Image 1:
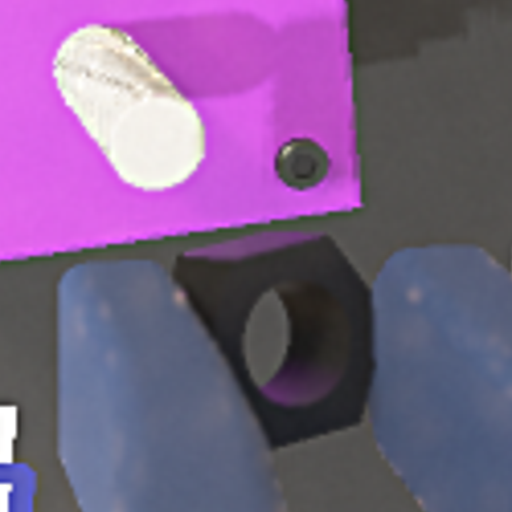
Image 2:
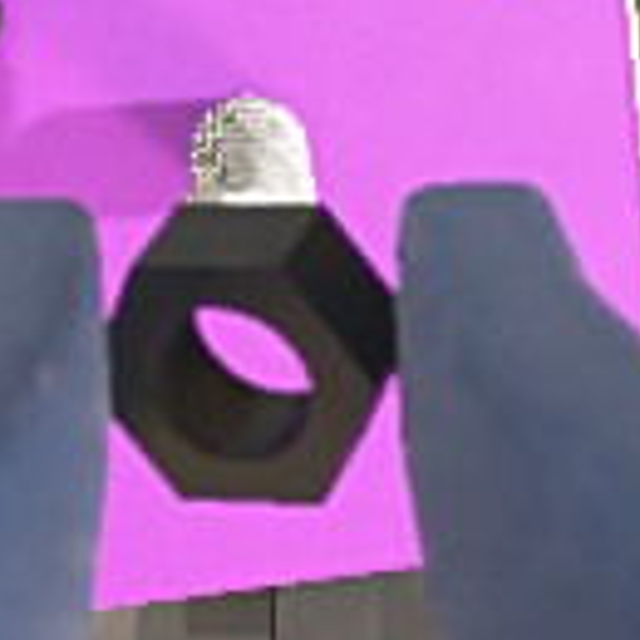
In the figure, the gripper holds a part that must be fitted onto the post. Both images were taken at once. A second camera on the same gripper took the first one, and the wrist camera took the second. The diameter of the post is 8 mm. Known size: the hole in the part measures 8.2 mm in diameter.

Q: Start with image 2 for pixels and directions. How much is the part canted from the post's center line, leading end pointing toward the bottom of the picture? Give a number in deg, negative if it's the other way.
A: -14
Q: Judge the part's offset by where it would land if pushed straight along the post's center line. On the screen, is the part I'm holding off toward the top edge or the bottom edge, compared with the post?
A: top
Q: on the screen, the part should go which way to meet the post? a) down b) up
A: a
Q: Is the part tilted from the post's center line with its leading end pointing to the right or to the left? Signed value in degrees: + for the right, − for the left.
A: 20
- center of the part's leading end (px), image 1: (237, 334)
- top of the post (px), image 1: (158, 143)
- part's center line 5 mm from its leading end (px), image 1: (281, 340)
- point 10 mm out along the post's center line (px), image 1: (185, 177)
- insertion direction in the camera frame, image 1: [-0.01, -0.27, 0.96]
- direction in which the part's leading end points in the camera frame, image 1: [-0.35, -0.01, 0.94]
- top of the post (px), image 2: (254, 255)
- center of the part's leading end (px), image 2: (275, 316)
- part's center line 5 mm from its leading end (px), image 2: (240, 368)
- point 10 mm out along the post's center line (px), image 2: (256, 302)
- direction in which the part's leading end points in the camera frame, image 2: [0.37, -0.51, 0.78]
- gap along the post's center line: 30.6 mm
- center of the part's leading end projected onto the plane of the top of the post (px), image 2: (266, 169)
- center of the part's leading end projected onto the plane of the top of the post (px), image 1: (146, 206)
